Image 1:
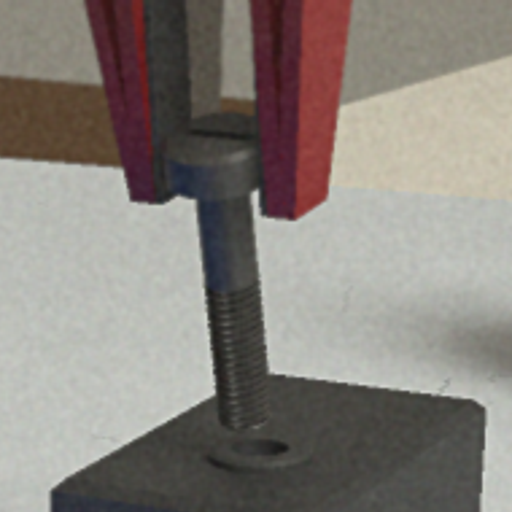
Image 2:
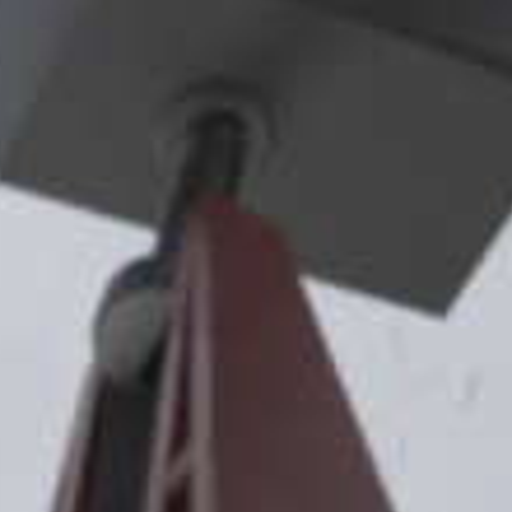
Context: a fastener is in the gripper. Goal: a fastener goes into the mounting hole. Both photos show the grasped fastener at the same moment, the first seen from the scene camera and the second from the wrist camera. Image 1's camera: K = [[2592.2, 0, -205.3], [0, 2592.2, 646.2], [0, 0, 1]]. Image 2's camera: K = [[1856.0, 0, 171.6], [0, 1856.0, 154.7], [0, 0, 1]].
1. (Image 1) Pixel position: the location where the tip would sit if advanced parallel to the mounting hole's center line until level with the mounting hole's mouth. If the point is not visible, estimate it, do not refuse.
[244, 448]
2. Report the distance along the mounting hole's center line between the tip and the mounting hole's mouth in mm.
2.8 mm
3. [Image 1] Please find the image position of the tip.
[245, 418]
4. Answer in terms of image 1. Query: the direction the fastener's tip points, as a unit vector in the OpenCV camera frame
[0.19, 0.80, 0.57]
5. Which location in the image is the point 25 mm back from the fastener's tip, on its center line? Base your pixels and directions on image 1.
[220, 169]
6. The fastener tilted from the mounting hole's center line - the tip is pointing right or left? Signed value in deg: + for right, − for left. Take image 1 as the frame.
6
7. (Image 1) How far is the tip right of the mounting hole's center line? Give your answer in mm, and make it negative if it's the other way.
-1.3
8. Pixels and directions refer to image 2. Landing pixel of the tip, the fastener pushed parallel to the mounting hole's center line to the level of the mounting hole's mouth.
[210, 125]
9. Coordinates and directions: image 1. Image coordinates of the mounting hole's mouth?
[260, 447]
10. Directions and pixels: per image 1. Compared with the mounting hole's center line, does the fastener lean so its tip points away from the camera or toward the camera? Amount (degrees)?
away, 15 degrees
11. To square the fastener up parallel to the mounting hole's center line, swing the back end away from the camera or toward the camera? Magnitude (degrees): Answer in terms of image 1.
away, 15 degrees
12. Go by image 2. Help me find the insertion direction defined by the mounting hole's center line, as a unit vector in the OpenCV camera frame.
[-0.12, -0.55, 0.83]
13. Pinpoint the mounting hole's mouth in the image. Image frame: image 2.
[216, 139]
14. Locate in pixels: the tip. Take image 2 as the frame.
[215, 145]
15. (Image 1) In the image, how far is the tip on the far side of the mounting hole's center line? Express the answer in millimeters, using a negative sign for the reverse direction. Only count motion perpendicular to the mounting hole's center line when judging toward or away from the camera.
-0.5
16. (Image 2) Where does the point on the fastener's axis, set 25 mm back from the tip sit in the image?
[170, 319]
